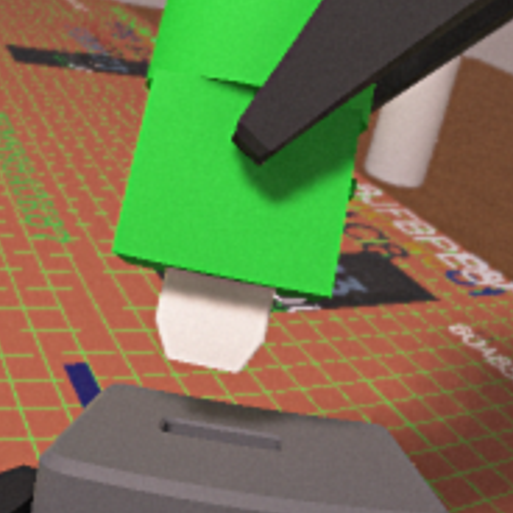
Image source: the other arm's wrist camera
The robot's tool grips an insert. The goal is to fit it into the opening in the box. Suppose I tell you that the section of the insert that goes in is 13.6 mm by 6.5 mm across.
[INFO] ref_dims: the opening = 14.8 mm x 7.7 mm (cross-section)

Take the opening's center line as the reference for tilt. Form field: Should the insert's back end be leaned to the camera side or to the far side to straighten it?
The back end should be leaned 7° to the camera side.
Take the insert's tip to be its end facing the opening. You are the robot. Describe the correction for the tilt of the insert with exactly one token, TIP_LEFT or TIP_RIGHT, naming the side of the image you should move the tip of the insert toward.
TIP_RIGHT
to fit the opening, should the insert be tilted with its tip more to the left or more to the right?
right
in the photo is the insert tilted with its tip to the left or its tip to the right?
left
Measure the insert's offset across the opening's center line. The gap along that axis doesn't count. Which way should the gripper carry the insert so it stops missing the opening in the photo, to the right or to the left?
It should carry it to the right.
